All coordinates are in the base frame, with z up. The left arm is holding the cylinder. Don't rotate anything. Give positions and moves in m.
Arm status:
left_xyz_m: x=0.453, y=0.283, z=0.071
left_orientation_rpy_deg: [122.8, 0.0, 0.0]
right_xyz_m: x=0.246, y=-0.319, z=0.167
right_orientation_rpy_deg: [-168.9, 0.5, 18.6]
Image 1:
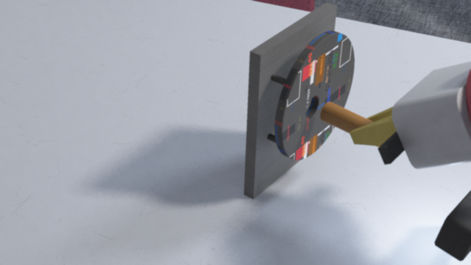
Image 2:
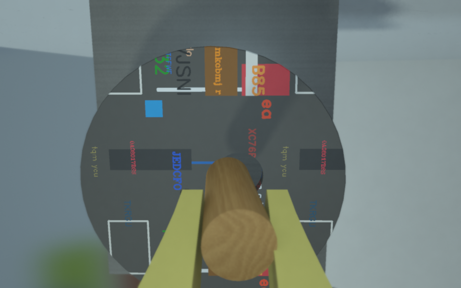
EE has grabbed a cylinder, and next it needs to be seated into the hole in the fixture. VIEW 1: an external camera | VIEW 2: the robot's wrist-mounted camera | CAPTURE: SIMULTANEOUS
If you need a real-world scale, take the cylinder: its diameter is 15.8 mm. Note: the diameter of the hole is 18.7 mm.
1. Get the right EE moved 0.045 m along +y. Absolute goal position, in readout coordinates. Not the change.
x=0.246, y=-0.274, z=0.167
